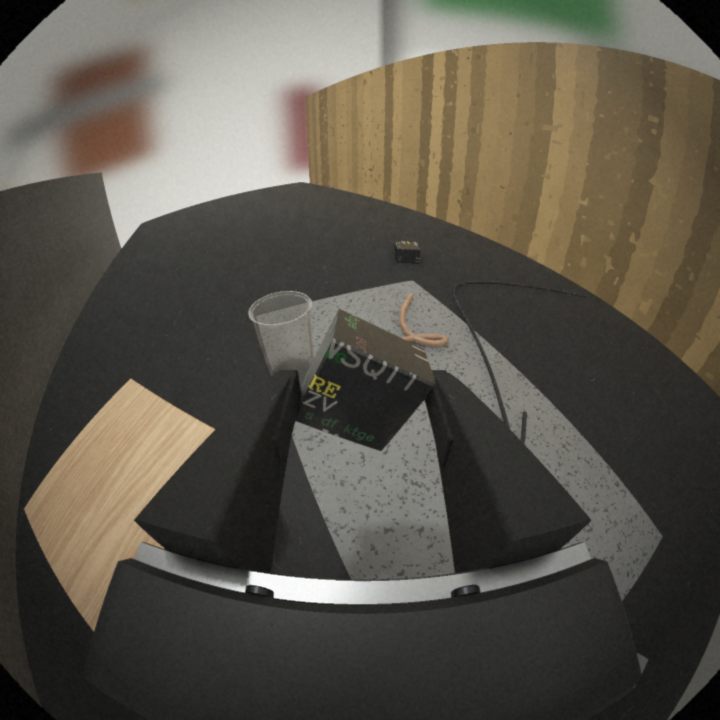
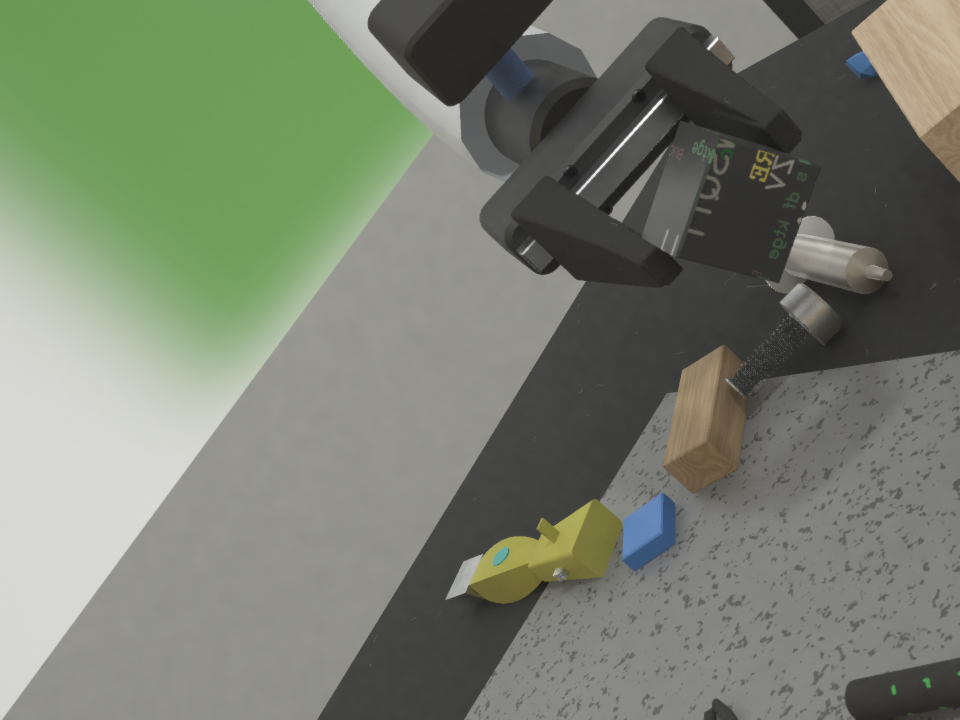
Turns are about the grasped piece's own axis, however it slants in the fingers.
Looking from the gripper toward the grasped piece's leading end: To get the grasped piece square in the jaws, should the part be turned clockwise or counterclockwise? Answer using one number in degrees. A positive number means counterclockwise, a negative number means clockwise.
27
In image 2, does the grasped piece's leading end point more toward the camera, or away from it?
toward
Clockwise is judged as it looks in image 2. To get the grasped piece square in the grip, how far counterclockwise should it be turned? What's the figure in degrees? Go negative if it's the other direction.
-27
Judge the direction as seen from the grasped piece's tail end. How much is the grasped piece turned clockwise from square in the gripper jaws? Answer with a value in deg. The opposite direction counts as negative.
27
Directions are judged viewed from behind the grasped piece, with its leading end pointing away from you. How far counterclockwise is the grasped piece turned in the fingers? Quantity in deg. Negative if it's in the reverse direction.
-27
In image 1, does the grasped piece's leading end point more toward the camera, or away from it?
away
